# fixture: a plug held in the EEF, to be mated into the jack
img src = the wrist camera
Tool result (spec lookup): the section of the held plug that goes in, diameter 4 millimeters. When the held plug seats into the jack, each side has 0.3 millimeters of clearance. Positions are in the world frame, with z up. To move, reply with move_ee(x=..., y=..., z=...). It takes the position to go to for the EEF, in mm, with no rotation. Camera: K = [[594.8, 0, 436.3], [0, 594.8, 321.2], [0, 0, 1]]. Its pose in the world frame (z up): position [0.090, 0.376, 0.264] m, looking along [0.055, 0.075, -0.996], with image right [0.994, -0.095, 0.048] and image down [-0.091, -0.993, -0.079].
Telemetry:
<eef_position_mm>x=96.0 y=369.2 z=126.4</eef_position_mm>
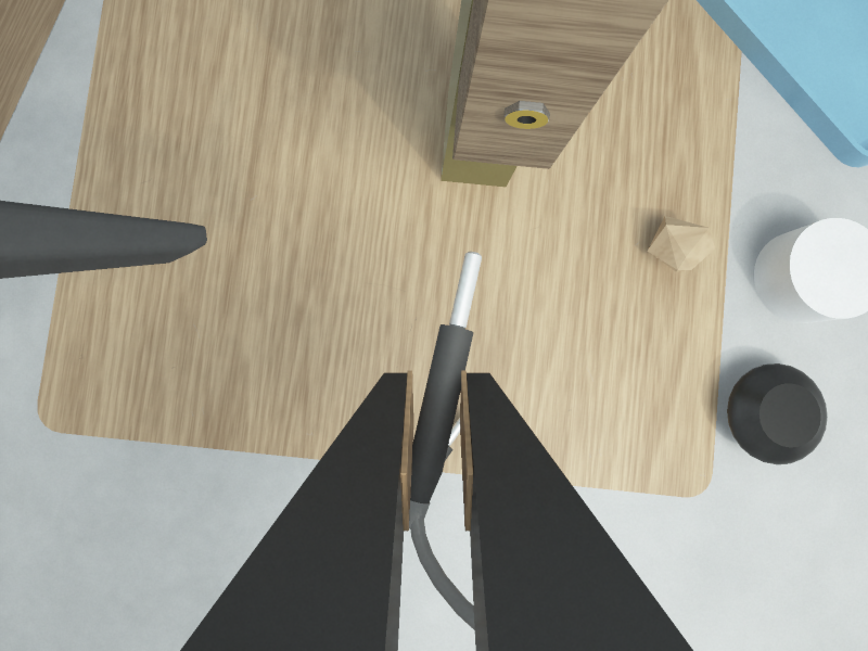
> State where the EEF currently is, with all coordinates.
x=96.0 y=369.2 z=126.4
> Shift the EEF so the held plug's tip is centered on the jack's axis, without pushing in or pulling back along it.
move_ee(x=105.5, y=367.5, z=127.9)
